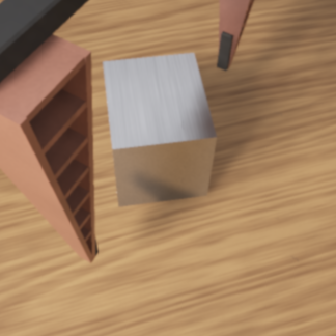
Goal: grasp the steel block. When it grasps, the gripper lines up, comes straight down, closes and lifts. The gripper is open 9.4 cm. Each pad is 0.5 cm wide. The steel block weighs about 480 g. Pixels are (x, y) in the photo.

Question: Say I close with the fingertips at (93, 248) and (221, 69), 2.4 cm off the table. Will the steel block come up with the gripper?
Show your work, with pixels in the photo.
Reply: Way in: clear.
The fingers overlap it by 1.6 cm from their tips.
They meet a corner or a slope.
That's too steep for friction to hold.
Answer: No.
